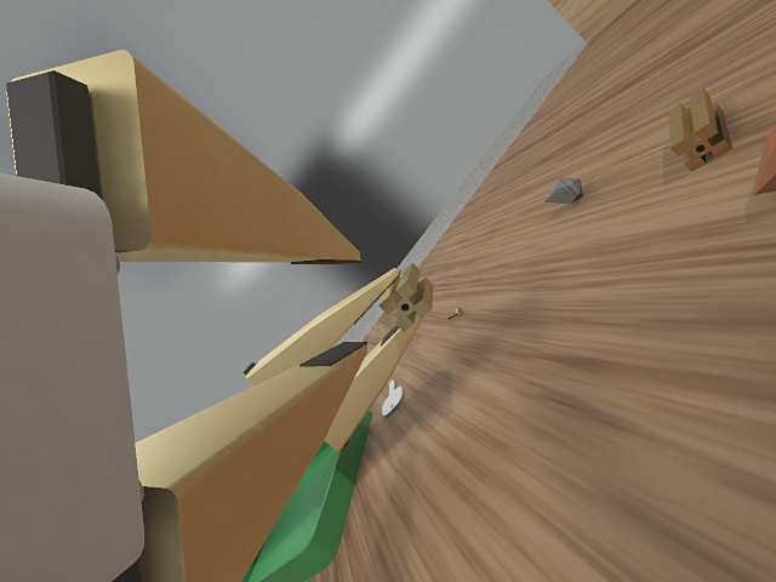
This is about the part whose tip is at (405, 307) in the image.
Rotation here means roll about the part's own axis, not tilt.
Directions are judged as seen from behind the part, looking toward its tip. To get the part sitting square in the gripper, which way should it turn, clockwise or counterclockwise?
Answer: clockwise

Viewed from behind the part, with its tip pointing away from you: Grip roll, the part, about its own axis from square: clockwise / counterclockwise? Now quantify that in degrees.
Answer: counterclockwise, 7°
